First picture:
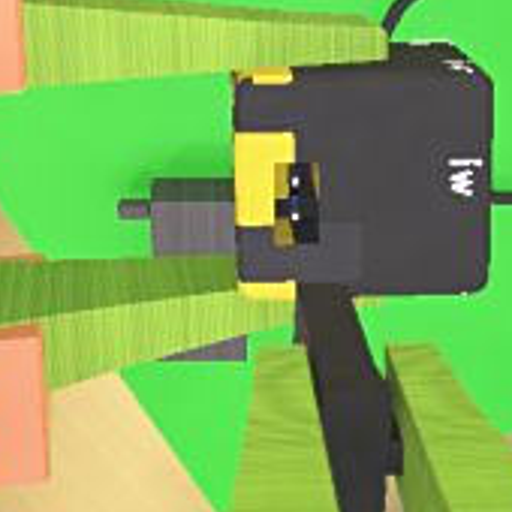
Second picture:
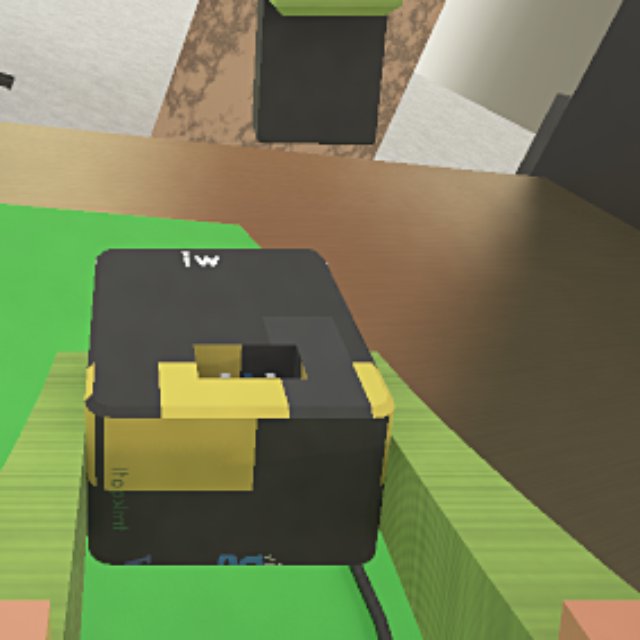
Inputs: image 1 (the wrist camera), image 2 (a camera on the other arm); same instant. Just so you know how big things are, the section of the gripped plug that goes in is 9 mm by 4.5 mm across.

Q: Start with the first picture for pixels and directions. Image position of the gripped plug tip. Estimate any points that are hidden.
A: [318, 329]

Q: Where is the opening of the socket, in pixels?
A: [296, 203]

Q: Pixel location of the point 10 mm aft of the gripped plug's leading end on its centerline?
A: [334, 388]

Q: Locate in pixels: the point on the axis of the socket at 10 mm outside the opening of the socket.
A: [304, 239]

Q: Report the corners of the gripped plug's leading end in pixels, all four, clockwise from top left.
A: [295, 281], [346, 282], [340, 376], [290, 375]

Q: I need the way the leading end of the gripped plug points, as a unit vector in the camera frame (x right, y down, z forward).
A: [-0.03, -0.19, 0.98]

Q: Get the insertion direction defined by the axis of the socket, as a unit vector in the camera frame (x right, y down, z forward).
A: [0.00, -0.19, 0.98]

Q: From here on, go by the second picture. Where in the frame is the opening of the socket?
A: [248, 360]

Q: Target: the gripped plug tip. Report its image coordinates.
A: [311, 136]

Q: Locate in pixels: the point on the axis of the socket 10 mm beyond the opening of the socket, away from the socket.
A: [254, 259]

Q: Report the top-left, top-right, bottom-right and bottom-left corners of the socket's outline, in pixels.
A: [193, 344], [296, 344], [307, 378], [198, 378]

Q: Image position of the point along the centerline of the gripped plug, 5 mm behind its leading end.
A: [315, 75]

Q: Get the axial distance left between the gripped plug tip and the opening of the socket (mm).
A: 21.0

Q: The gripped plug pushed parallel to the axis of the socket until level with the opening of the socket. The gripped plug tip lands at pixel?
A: [293, 359]

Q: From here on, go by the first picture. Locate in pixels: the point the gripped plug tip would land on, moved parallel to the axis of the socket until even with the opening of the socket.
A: [298, 238]

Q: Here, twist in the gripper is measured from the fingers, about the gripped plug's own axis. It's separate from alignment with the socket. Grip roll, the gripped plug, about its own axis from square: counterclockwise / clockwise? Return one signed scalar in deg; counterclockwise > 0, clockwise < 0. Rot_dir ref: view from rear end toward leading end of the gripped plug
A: -4

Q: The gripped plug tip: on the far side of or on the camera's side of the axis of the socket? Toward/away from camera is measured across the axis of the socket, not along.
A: far side

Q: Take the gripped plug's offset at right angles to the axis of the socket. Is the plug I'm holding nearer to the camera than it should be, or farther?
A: It's farther than it should be.

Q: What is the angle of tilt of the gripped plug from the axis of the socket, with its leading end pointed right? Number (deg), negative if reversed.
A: -1

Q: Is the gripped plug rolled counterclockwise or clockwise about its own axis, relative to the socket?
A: clockwise

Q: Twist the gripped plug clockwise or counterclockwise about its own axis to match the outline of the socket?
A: counterclockwise
